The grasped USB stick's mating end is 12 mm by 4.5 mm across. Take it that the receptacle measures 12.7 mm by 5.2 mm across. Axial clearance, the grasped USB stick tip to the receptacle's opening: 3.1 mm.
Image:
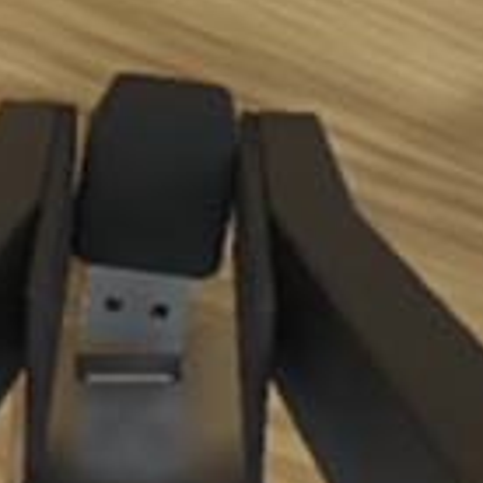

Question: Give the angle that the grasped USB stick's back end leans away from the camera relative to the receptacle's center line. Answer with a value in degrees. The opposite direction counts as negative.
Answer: -8

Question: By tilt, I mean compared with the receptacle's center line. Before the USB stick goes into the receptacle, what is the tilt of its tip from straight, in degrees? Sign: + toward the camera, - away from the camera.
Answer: -8°

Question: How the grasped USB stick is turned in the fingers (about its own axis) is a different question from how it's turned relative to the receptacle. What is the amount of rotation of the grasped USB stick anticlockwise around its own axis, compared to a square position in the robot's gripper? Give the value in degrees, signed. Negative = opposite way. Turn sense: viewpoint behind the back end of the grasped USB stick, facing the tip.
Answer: 0

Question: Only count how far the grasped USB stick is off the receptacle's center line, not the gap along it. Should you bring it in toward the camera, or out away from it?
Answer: In toward the camera

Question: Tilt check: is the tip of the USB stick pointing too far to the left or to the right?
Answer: left

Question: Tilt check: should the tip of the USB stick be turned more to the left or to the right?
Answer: right
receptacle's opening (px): (129, 367)
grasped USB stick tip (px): (130, 332)
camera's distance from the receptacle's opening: 17.7 cm
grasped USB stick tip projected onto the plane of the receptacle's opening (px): (129, 356)
